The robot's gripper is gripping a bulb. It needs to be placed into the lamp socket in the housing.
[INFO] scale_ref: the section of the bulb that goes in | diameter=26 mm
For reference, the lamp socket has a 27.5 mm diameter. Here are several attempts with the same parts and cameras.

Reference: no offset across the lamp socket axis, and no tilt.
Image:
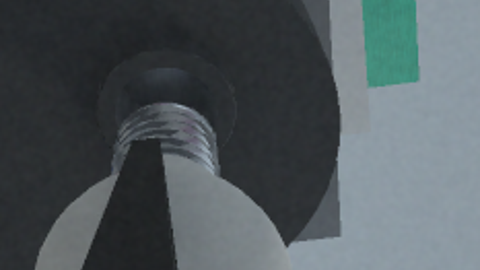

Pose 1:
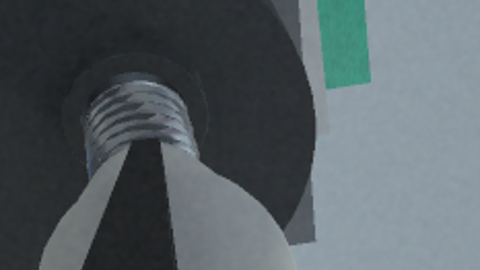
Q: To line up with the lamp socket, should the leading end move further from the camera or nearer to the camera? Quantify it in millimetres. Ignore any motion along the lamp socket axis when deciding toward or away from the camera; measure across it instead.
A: 4 mm further
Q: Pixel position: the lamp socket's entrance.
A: (135, 121)

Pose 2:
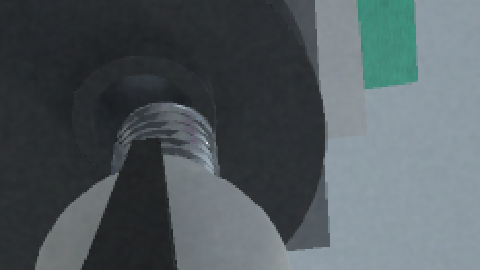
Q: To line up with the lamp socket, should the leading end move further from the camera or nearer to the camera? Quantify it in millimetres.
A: 2 mm nearer
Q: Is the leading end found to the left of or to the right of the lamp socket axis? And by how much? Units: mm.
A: 6 mm right
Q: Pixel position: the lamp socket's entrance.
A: (143, 122)

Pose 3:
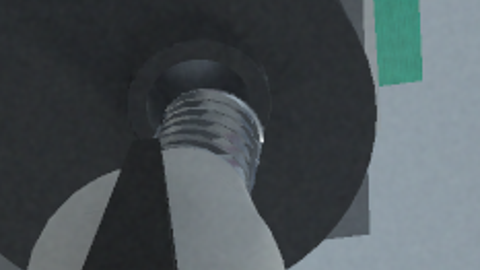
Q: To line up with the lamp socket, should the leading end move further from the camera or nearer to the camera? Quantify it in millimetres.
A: 0 mm
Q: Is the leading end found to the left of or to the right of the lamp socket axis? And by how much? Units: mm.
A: 3 mm right
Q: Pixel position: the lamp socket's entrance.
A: (198, 107)

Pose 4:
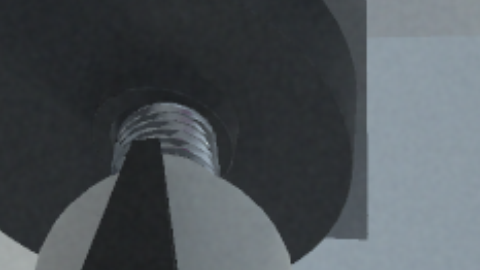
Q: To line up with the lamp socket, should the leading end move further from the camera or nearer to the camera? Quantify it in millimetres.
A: 5 mm further
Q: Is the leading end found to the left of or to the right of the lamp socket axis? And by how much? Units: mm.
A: 1 mm right
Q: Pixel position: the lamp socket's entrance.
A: (161, 144)

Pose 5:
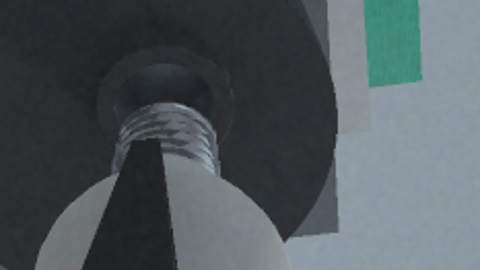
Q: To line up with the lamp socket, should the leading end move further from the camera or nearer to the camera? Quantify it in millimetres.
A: 0 mm
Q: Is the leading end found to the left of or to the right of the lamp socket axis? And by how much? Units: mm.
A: 1 mm right
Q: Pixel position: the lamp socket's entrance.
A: (165, 109)

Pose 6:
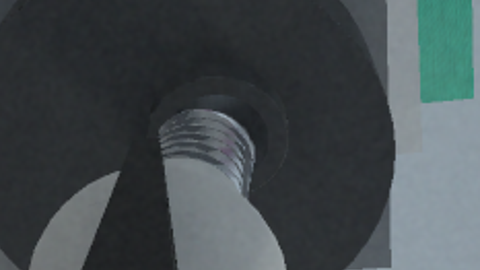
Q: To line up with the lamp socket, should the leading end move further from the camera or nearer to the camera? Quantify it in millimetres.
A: 4 mm further
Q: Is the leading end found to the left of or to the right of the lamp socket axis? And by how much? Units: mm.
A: 3 mm left
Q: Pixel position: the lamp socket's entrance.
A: (217, 140)

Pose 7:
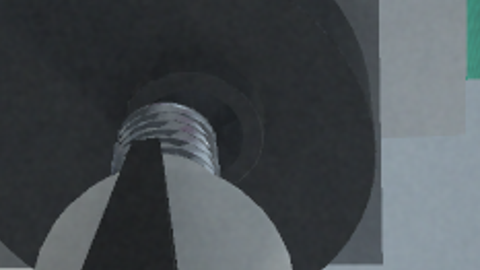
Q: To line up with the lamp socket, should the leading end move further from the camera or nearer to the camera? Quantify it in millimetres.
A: 3 mm further
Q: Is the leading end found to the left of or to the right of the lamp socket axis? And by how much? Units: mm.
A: 6 mm left
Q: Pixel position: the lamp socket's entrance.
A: (192, 135)
